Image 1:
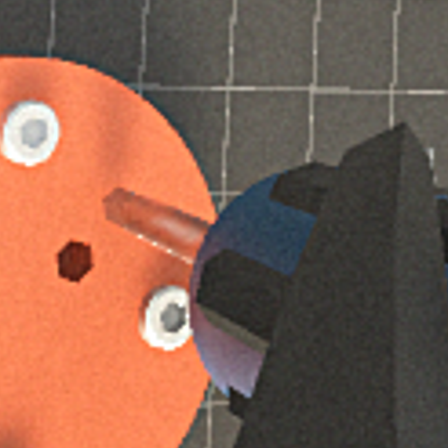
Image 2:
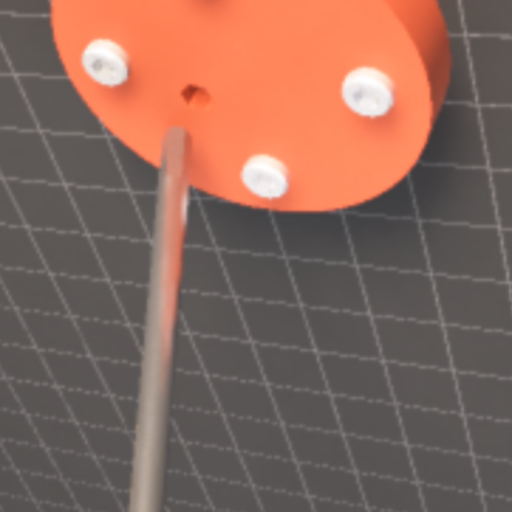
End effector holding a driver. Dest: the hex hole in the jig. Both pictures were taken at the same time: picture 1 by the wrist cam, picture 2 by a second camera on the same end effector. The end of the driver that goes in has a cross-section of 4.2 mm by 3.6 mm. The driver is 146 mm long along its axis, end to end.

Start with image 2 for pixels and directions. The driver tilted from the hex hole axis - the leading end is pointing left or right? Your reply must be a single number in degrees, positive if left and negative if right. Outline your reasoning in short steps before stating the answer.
Leading end at (177, 135)
50 mm back along its center line: (154, 419)
If it were straight, that would be at (29, 419)
The difference has a component of 108.5 px right
At about 8.05 px/mm, that's 108.5 / 8.05 = 13.5 mm
Its tail end leans asin(13.5 / 50) = 16° that way, so its leading end points left
=> 16
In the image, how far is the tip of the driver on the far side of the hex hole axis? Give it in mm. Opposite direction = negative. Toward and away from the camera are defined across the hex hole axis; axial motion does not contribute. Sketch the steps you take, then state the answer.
Image 2: leading end at (177, 135), hex hole at (197, 97)
Image 1: leading end at (119, 205), hex hole at (75, 260)
Let g be the gap along the axis, d the offset away from image 2's camera, and s the offset to the right in image 2
s ≈ 0.0 mm
In image 2 it looks 5.8 mm out along the axis: 0.78 g + 0.63 d = 5.8
In image 1 it looks -6.6 mm across the axis (down is positive): -0.92 d - 0.39 s = -6.6
Solving: g = 1.6 mm, d = 7.2 mm
=> 7.2
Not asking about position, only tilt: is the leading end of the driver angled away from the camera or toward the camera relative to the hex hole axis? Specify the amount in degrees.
Away, 12°
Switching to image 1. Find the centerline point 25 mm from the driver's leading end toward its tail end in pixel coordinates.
(173, 230)
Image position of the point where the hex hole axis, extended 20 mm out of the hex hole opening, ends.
(177, 282)
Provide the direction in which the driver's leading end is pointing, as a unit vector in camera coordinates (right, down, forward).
[-0.34, 0.10, 0.94]
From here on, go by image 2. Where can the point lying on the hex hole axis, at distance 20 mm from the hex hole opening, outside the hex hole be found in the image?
(140, 205)
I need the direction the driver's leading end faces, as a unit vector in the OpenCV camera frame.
[0.08, -0.82, 0.57]
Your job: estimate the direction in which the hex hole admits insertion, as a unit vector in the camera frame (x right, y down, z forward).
[0.39, -0.81, 0.43]
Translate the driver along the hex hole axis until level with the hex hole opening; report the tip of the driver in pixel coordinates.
(181, 126)
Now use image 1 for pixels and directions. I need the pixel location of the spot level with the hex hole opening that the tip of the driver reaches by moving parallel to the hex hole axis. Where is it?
(111, 203)
